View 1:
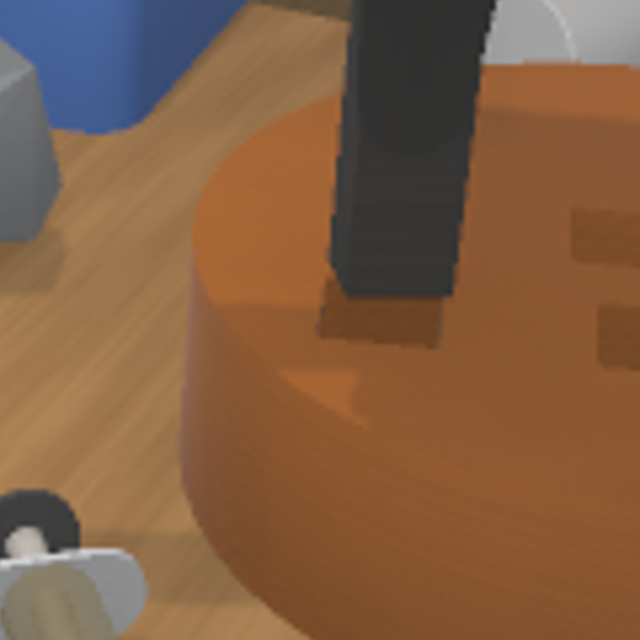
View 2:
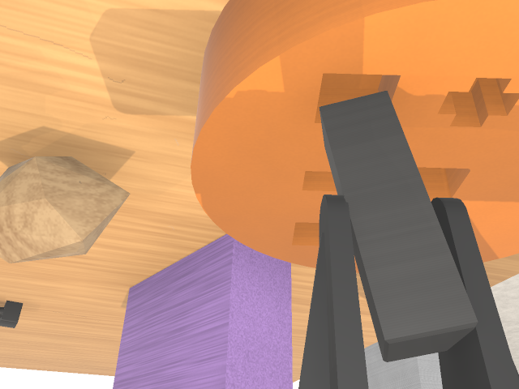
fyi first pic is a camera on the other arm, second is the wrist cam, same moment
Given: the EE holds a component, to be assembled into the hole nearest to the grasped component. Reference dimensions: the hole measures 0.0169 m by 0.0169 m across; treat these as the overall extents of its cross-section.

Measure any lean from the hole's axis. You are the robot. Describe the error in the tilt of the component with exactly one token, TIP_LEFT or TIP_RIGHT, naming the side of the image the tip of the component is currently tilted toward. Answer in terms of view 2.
TIP_LEFT
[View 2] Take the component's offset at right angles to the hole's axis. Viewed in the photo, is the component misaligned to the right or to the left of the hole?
Left
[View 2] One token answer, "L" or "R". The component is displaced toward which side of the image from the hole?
L
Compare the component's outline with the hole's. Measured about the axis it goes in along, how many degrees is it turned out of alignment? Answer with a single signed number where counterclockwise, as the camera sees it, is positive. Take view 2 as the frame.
+12 degrees
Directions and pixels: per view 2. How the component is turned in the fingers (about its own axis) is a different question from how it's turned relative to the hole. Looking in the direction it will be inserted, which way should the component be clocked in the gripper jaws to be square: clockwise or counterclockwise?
Clockwise
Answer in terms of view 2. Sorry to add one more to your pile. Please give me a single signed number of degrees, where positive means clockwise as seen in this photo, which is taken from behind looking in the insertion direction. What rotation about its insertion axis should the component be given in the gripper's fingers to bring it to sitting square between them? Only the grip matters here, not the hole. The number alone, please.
12
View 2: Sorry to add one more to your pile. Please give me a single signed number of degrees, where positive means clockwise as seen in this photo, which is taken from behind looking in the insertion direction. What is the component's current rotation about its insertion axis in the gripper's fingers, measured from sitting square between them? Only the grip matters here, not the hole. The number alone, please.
-12
